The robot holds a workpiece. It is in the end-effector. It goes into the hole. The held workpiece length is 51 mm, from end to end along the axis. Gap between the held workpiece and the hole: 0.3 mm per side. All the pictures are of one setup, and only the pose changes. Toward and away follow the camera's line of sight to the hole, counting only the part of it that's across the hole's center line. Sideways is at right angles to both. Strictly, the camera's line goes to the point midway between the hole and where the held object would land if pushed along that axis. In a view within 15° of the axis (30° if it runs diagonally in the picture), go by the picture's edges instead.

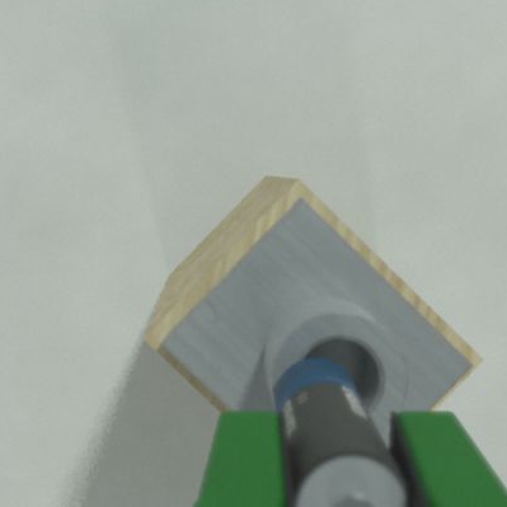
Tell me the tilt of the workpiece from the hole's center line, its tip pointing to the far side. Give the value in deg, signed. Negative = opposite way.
1

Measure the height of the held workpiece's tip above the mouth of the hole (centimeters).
0.29 cm

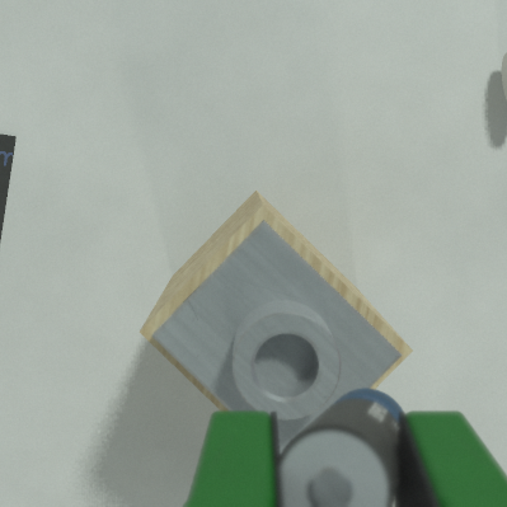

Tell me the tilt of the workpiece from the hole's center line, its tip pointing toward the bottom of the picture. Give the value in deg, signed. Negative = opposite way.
10

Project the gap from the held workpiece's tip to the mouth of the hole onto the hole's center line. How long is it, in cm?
Can't tell exactly when looking along the axis: roughly 3.90 to 6.10 cm. A look from the side would settle it.

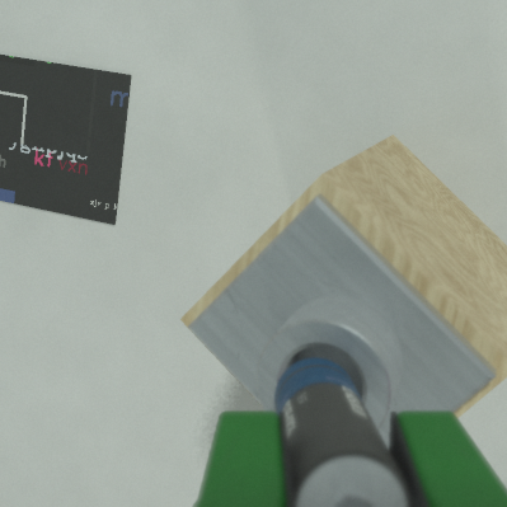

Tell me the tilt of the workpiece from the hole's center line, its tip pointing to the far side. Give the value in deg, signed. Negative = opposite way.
15

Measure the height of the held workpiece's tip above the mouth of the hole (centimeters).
0.52 cm
